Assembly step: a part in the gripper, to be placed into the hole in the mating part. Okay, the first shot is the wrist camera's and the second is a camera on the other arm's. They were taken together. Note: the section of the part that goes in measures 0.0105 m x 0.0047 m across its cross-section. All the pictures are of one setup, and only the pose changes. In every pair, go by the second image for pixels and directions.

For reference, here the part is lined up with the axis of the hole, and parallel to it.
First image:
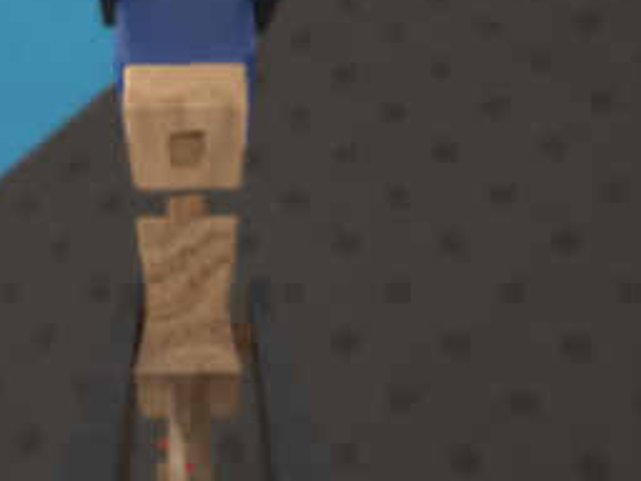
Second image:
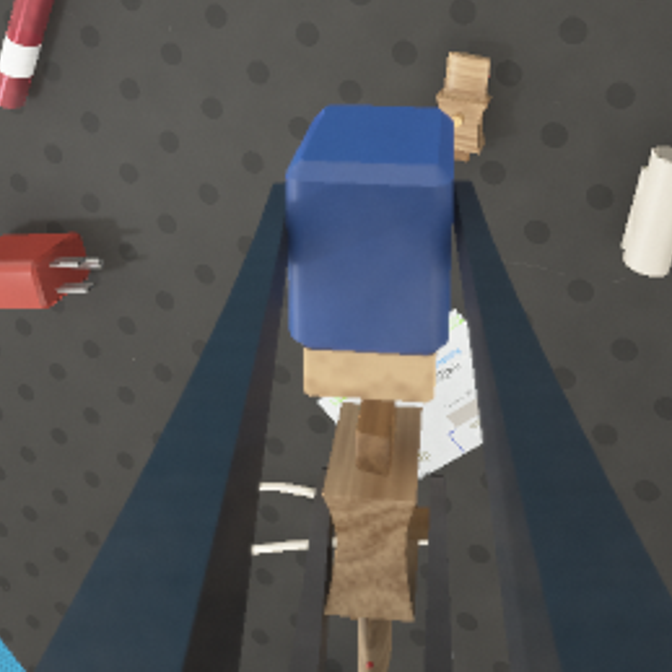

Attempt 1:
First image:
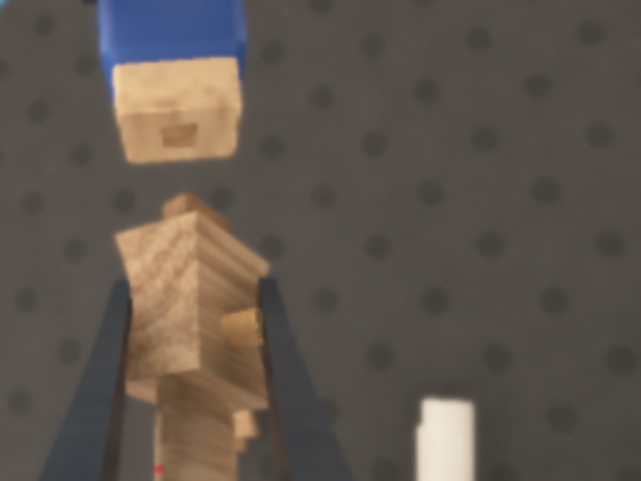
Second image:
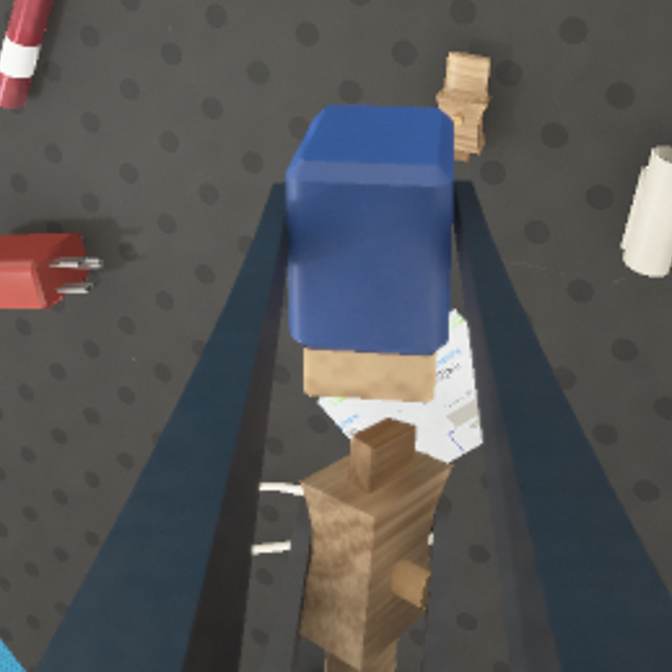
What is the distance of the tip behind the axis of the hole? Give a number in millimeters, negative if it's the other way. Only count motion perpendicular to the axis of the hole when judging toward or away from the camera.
-1.8
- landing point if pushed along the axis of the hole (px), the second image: (383, 357)

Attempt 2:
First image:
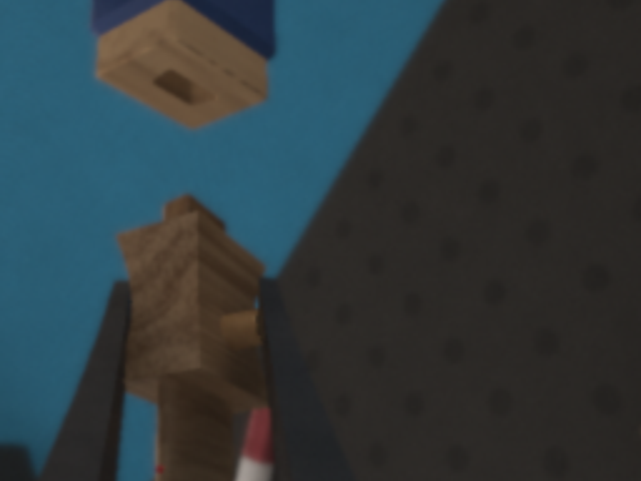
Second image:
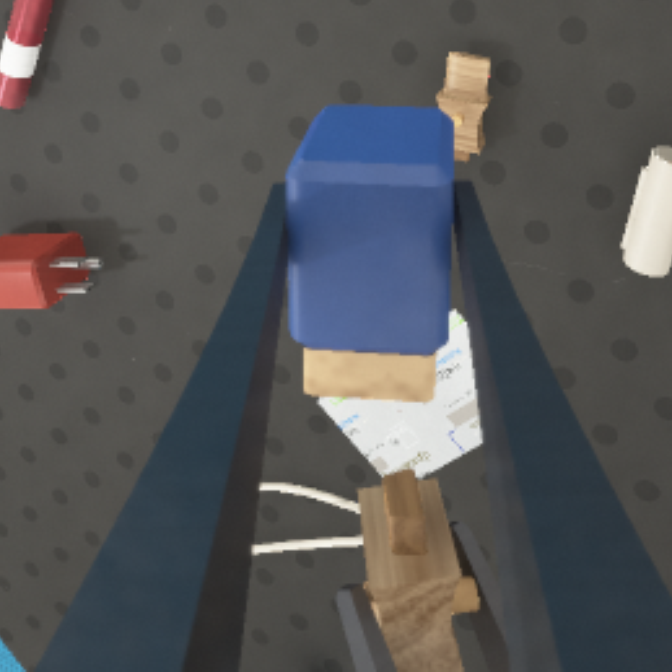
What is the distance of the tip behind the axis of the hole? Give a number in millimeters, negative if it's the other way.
-1.7
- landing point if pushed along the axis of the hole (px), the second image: (404, 357)
